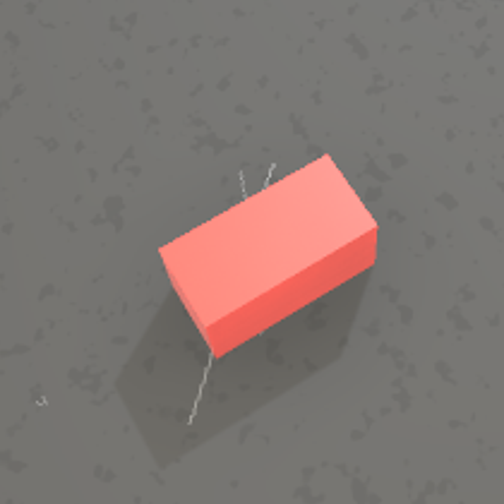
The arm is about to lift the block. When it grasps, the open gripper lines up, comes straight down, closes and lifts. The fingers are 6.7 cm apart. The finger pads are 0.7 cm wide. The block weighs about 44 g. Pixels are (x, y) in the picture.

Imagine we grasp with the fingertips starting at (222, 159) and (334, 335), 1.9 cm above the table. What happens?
It's held firmly, and lifts cleanly.
